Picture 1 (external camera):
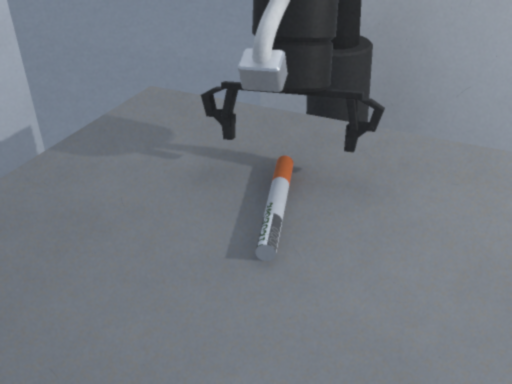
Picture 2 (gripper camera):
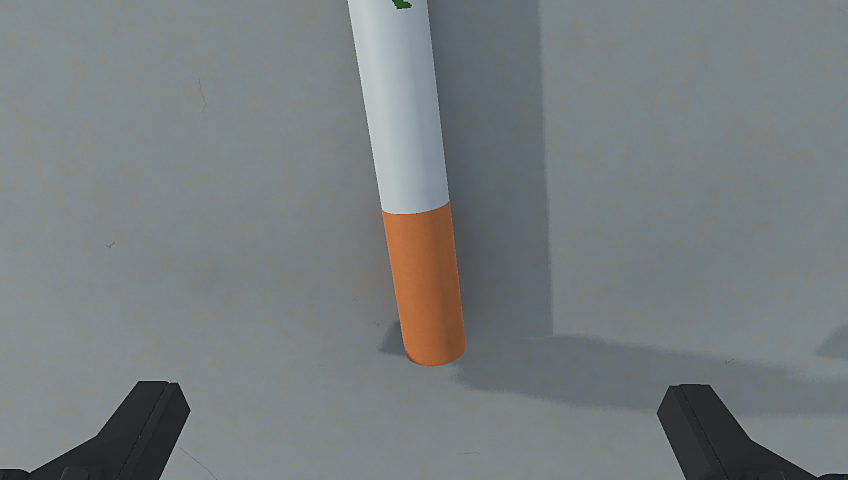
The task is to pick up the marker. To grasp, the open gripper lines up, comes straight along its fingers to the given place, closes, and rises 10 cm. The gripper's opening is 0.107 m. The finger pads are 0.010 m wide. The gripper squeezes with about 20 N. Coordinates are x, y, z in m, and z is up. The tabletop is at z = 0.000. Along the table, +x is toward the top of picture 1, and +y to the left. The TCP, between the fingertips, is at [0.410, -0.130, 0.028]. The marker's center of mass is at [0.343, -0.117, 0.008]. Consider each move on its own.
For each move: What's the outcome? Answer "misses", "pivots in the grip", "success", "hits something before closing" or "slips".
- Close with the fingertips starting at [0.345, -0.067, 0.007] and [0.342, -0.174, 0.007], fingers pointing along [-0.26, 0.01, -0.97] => success
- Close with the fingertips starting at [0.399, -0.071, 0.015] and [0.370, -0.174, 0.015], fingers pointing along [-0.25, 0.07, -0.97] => slips
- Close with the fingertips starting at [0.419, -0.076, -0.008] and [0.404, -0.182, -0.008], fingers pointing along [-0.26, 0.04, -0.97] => hits something before closing
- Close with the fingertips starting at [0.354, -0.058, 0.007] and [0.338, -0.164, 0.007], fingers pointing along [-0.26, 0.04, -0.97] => success
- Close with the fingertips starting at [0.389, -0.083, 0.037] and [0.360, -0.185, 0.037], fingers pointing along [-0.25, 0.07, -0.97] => misses
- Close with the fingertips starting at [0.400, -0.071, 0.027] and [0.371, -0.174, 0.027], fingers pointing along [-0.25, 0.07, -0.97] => misses
